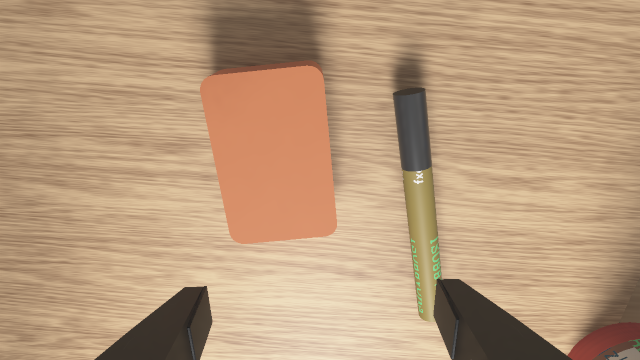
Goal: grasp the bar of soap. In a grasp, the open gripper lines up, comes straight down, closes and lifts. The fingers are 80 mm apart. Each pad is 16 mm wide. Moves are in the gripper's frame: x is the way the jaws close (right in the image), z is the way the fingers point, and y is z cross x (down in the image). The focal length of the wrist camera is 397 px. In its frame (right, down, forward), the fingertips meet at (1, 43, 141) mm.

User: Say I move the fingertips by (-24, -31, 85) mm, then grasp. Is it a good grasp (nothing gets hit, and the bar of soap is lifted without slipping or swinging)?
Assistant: Yes
